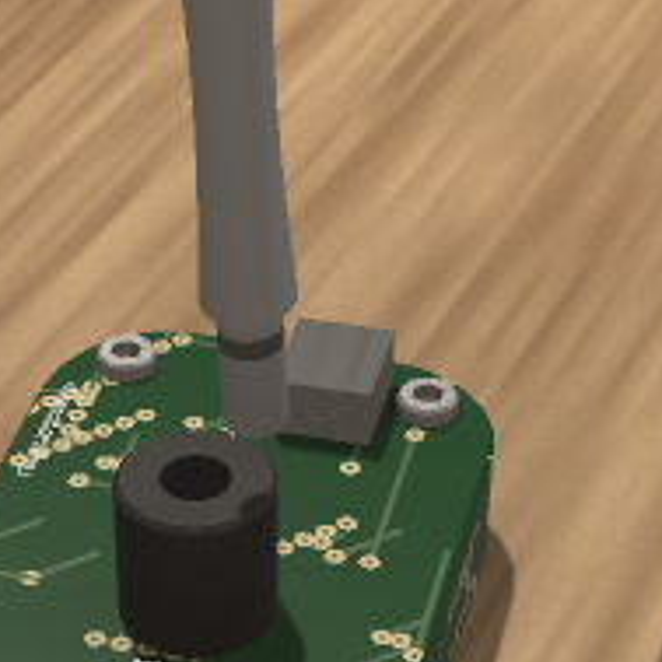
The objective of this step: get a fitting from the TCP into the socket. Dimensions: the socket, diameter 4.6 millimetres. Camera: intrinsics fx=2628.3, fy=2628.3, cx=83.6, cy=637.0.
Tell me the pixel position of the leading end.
(256, 417)
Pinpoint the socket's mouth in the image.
(195, 477)
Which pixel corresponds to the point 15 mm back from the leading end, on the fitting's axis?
(243, 221)
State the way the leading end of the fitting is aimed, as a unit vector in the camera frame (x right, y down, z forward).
[0.10, 0.69, 0.72]
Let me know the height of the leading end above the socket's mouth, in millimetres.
5.3 mm
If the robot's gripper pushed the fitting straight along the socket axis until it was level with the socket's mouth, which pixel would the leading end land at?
(256, 485)
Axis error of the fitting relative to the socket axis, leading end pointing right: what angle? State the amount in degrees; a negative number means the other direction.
3.0
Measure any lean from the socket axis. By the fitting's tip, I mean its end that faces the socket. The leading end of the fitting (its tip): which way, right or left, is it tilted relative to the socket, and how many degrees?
Right, 3.0°
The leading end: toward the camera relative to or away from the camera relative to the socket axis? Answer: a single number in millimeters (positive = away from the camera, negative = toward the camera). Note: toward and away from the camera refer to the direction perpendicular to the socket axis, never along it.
-0.9
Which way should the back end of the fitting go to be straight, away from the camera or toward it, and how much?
Away from the camera, 4.4 degrees.
